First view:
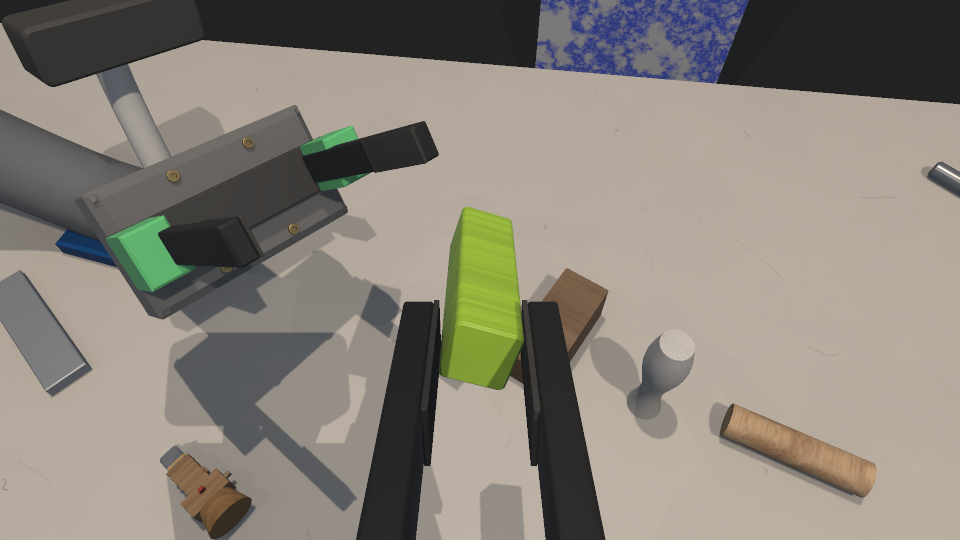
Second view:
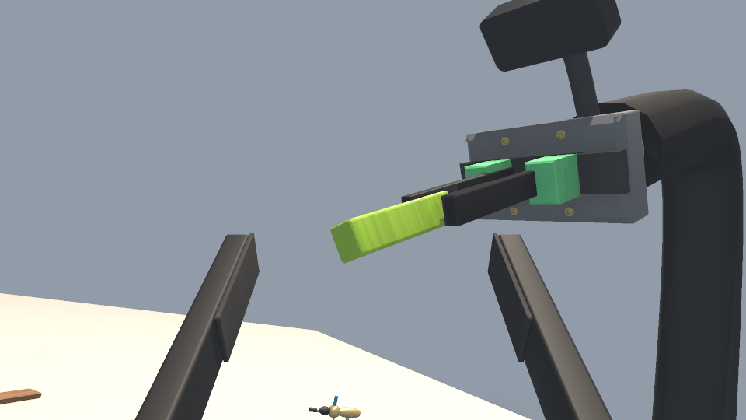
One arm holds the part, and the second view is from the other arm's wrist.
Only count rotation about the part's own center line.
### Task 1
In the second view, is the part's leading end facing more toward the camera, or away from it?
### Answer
Toward
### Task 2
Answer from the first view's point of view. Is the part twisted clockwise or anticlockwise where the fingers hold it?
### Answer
Clockwise
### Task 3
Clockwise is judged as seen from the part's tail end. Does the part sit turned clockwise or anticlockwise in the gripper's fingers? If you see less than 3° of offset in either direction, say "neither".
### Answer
Clockwise
